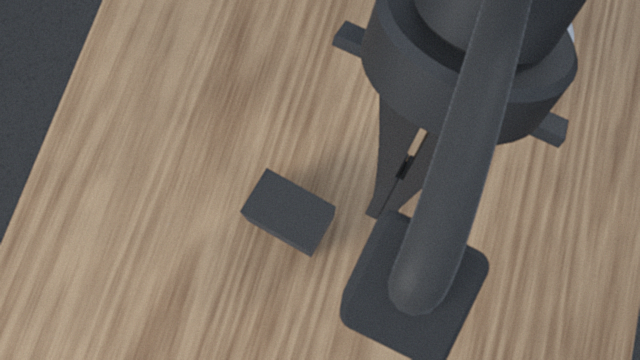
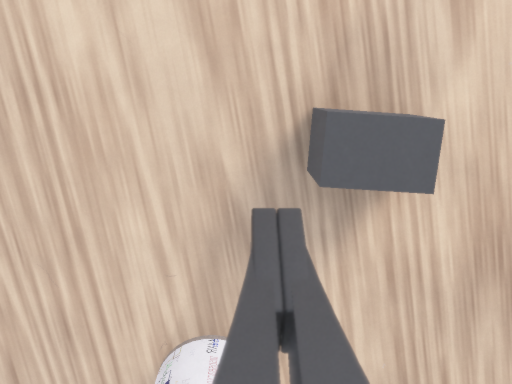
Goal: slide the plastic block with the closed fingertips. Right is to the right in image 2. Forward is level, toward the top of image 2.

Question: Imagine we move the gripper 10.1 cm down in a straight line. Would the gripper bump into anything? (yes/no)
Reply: no
